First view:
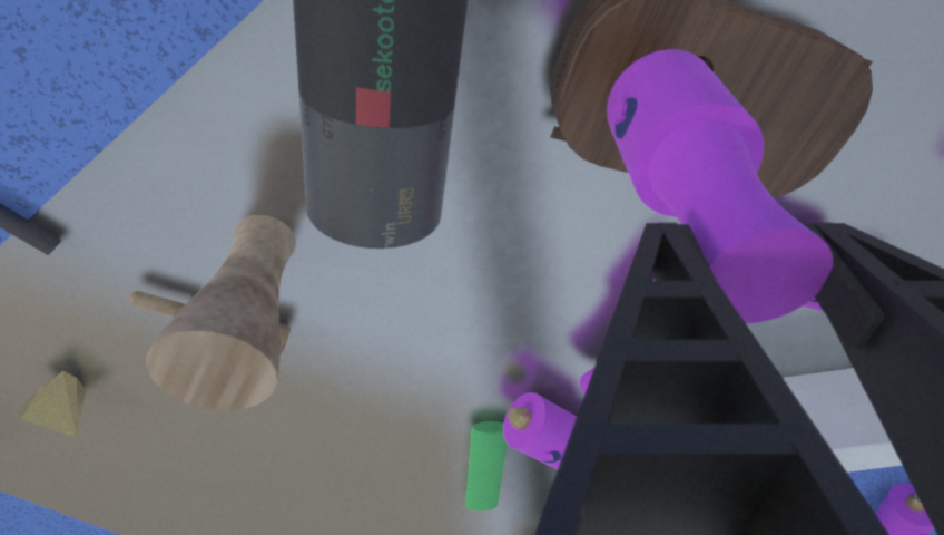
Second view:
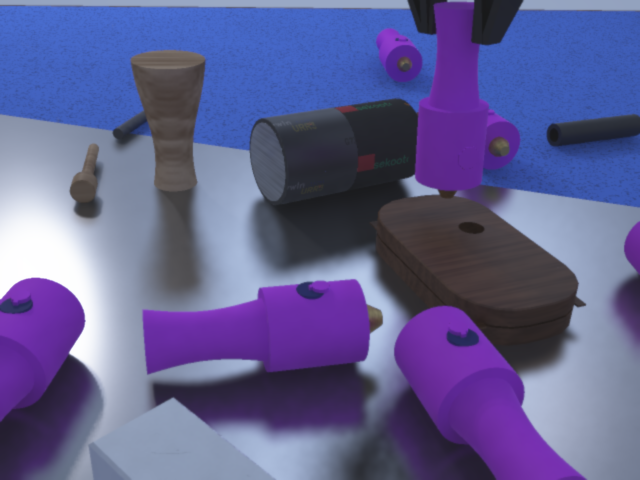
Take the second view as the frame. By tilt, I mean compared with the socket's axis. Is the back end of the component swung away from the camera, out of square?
Yes
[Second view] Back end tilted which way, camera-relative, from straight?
Away from the camera.
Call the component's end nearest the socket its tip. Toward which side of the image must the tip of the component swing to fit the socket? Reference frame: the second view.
Left
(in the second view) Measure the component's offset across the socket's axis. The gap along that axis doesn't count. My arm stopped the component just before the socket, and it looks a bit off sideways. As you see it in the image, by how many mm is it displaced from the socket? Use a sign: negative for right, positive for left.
+9.3 mm
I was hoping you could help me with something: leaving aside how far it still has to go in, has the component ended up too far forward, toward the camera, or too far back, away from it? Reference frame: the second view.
back
